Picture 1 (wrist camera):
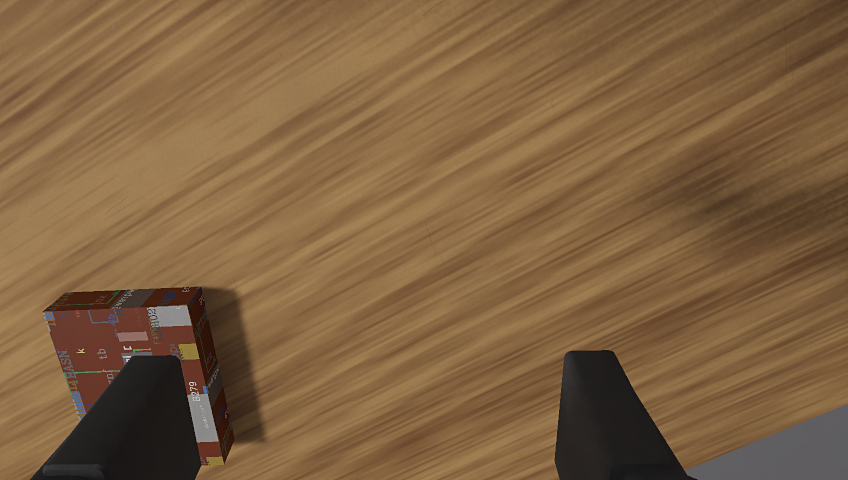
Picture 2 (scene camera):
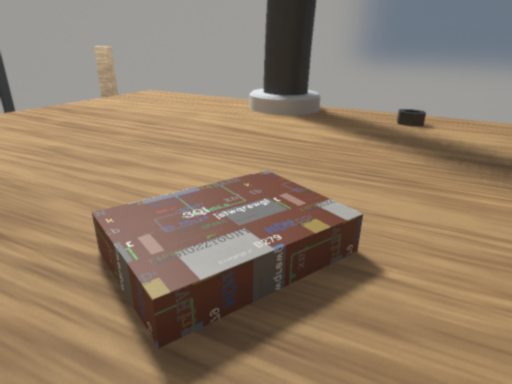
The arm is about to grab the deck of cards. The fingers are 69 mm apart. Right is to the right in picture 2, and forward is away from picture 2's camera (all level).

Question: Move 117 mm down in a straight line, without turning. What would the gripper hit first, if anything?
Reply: Nothing
